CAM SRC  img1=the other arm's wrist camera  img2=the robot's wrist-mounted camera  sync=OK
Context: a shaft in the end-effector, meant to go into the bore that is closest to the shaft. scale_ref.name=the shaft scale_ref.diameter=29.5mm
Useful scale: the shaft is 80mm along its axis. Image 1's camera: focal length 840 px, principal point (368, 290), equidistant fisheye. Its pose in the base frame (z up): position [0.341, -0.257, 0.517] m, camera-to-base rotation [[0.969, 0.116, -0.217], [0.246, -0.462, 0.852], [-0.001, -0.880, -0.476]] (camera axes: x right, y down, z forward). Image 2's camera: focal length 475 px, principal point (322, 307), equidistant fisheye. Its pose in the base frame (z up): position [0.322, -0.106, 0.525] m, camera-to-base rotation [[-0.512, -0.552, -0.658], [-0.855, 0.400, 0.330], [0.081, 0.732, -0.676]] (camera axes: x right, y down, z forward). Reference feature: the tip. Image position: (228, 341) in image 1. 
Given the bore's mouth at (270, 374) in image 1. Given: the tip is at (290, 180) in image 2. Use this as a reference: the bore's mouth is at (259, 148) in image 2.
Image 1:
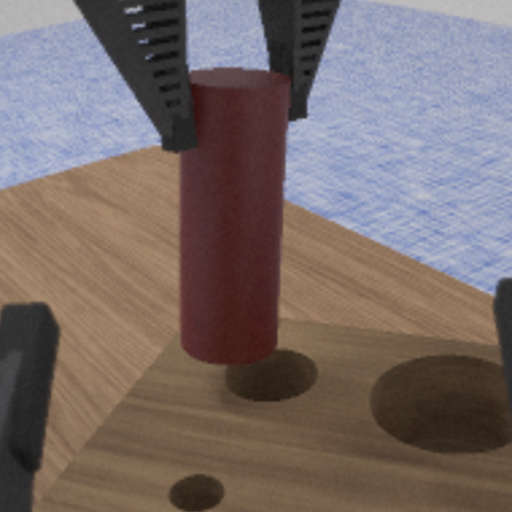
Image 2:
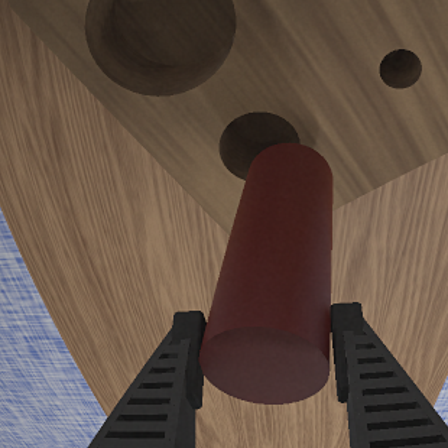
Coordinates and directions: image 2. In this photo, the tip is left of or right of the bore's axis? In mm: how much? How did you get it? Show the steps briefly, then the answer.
Tip at (290, 180), bore at (259, 148)
Gap along the axis ≈ 14.1 mm
Pushed straight in, it lands at (289, 160)
Its miss has a component of 29.7 px right
Scale that way ≈ 2.73 px/mm
Offset = 29.7 / 2.73 = 10.9 mm
Answer: right, 10.9 mm
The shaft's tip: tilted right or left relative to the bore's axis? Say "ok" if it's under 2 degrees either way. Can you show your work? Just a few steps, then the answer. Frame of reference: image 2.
Tip at (290, 180)
50 mm back along its center line: (275, 278)
If it were straight, that would be at (295, 280)
The difference has a component of 20.0 px left
At about 3.77 px/mm, that's 20.0 / 3.77 = 5.3 mm
Its rear end leans asin(5.3 / 50) = 6° that way, so its tip points right
Answer: right
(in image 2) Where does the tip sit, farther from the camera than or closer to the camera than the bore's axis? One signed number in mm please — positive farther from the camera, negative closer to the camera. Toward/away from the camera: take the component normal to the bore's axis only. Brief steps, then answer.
Image 2: tip at (290, 180), bore at (259, 148)
Image 1: tip at (228, 341), bore at (270, 374)
Let g be the gap along the axis, d the offset away from image 2's camera, and s the offset to the right in image 2
s ≈ 10.9 mm
In image 2 it looks 10.5 mm out along the axis: 0.47 g + 0.88 d - 0.06 s = 10.5
In image 1 it looks 10.8 mm out along the axis: 0.83 g + 0.47 d - 0.31 s = 10.8
Solving: g = 14.2 mm, d = 5.1 mm
Answer: 5.1
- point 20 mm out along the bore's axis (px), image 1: (266, 318)
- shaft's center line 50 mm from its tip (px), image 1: (231, 182)
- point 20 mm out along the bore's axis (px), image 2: (258, 176)
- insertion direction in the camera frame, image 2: [-0.08, -0.73, 0.68]
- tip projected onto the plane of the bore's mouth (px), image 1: (232, 379)
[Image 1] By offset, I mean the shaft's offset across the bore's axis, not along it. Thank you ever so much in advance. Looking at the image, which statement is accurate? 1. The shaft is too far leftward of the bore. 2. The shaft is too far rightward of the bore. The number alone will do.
1
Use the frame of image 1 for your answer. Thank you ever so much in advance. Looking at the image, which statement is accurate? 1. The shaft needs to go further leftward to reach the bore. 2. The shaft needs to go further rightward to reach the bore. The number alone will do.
2
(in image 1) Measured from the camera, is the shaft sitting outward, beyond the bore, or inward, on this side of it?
Inward
